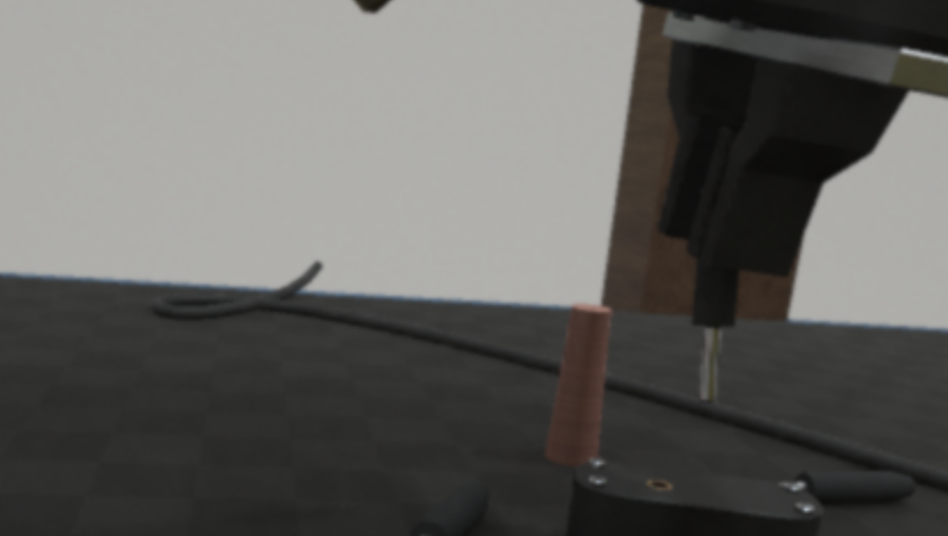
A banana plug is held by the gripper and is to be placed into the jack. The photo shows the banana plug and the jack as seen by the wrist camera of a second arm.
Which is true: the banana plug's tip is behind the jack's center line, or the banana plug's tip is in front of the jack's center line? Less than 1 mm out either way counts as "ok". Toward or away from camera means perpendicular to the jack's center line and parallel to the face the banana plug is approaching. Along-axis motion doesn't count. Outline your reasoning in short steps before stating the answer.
Tip at [706, 402], jack at [659, 484]
Gap along the axis ≈ 21.1 mm
Pushed straight in, it lands at [692, 485]
Its miss has a component of 5.2 px away from the viewer
Scale that way ≈ 1.26 px/mm
Offset = 5.2 / 1.26 = 4.1 mm
So: behind
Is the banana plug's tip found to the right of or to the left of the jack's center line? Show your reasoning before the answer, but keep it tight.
Tip at [706, 402], jack at [659, 484]
Gap along the axis ≈ 21.1 mm
Pushed straight in, it lands at [692, 485]
Its miss has a component of 32.4 px to the right
Scale that way ≈ 4.23 px/mm
Offset = 32.4 / 4.23 = 7.7 mm
So: right
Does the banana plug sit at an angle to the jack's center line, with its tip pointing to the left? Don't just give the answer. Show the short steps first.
Tip at [706, 402]
30 mm back along its center line: [717, 274]
If it were straight, that would be at [729, 275]
The difference has a component of 11.7 px to the left
At about 4.47 px/mm, that's 11.7 / 4.47 = 2.6 mm
Its top leans asin(2.6 / 30) = 5° that way, so its tip points to the right
So: no
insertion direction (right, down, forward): [-0.09, 0.95, 0.30]
